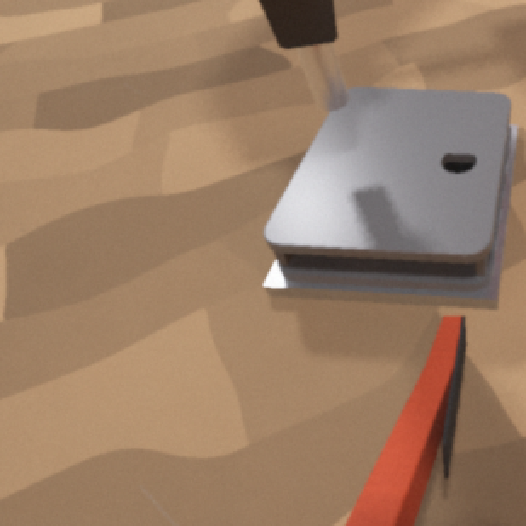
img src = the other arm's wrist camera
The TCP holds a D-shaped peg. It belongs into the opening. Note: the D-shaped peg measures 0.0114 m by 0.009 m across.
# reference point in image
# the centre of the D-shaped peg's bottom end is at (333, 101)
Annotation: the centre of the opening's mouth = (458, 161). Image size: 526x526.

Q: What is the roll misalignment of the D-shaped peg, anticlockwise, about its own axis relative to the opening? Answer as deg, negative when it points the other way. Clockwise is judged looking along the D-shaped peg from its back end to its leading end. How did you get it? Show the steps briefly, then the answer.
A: Across its leading end, its midline runs from (316, 105) to (350, 97)
Matched to the opening, that would run from (317, 101) to (349, 101)
So it's rolled about 23° anticlockwise
=> 23

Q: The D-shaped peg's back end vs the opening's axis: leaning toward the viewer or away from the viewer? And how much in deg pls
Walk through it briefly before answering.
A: Leading end at (333, 101)
20 mm back along its center line: (316, 52)
If it were straight, that would be at (319, 50)
The difference has a component of 0.9 px toward the viewer
At about 1.54 px/mm, that's 0.9 / 1.54 = 0.6 mm
Its back end leans asin(0.6 / 20) = 2° that way, so its leading end points away from the viewer
=> toward, 2°

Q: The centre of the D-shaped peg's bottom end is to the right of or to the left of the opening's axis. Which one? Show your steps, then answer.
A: Leading end at (333, 101), opening at (458, 161)
Gap along the axis ≈ 23.1 mm
Pushed straight in, it lands at (346, 152)
Its miss has a component of 108.4 px to the left
Scale that way ≈ 2.78 px/mm
Offset = 108.4 / 2.78 = 39.0 mm
=> left

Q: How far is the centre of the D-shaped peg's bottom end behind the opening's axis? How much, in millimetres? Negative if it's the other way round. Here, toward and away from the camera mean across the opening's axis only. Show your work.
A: Leading end at (333, 101), opening at (458, 161)
Gap along the axis ≈ 23.1 mm
Pushed straight in, it lands at (346, 152)
Its miss has a component of 28.5 px away from the viewer
Scale that way ≈ 1.75 px/mm
Offset = 28.5 / 1.75 = 16.3 mm
=> 16.3
